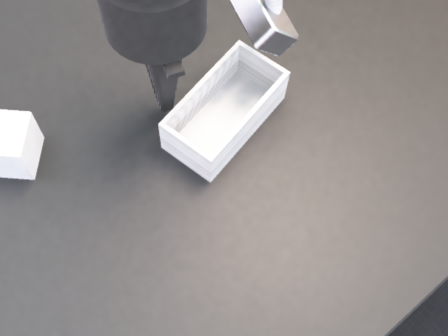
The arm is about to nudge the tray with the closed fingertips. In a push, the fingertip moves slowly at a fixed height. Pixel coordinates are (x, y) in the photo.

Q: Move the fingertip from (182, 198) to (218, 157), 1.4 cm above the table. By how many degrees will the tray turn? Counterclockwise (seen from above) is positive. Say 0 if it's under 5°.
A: 8
